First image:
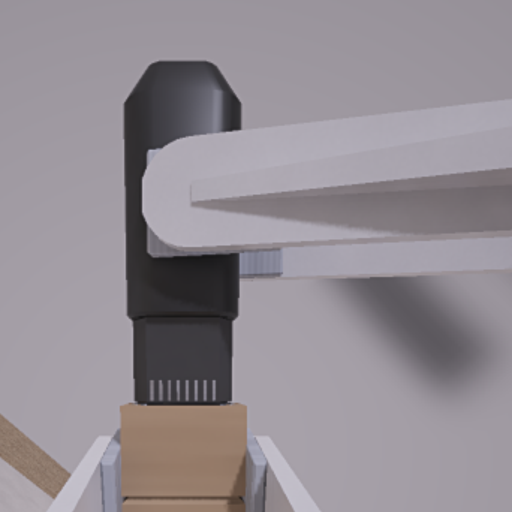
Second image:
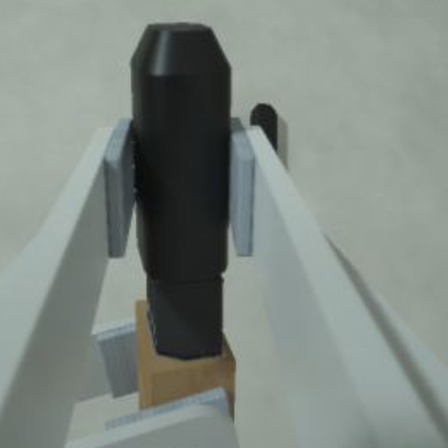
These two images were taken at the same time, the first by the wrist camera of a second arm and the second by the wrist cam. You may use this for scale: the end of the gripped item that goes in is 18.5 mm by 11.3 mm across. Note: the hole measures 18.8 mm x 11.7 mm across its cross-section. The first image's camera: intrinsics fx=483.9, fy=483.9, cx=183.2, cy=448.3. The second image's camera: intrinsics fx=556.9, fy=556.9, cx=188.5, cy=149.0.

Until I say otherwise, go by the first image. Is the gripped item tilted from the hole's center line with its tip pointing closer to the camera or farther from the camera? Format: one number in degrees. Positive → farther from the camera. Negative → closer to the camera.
0
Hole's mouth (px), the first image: (183, 404)
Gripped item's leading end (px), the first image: (182, 401)
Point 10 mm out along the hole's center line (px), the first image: (183, 350)
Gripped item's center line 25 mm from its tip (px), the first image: (182, 265)
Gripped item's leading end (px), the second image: (181, 325)
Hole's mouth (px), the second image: (181, 328)
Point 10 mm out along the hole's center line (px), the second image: (180, 282)
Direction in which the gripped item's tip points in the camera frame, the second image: [0.00, 0.95, 0.31]
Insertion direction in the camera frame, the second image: [0.00, 0.95, 0.31]
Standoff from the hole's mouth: 0.4 mm
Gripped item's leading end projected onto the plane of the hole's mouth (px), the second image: (181, 327)
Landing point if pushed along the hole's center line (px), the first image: (182, 404)
